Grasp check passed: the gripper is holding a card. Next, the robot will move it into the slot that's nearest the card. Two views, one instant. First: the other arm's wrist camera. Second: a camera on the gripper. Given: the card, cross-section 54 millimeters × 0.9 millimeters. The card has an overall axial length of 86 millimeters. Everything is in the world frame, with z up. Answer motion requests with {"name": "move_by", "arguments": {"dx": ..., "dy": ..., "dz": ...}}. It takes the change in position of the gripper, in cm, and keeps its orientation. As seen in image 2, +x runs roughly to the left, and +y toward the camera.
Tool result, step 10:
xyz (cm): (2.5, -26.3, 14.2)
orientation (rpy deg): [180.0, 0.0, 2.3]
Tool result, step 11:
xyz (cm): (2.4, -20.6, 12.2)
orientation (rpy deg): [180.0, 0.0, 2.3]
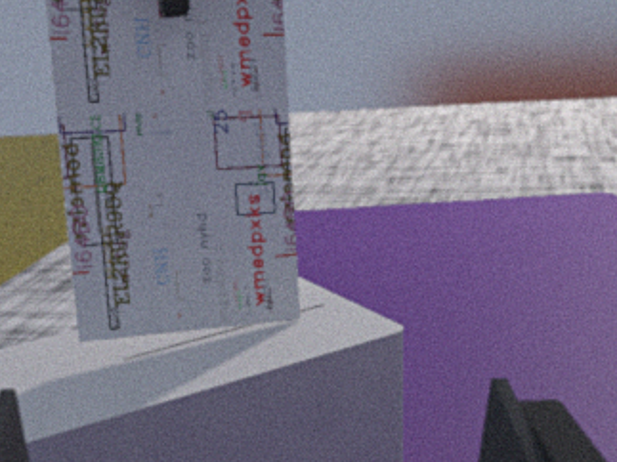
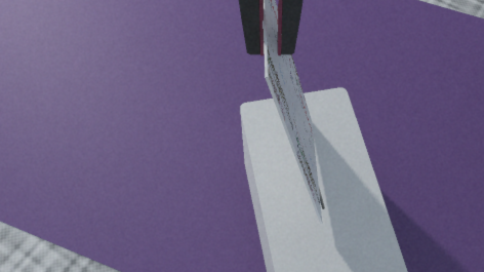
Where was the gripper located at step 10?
(2.5, -26.3, 14.2)
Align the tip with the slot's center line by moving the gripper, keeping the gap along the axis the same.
{"name": "move_by", "arguments": {"dx": 0.3, "dy": -0.9, "dz": 0.0}}
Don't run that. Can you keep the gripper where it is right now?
{"name": "move_by", "arguments": {"dx": 0.0, "dy": 0.0, "dz": 0.0}}
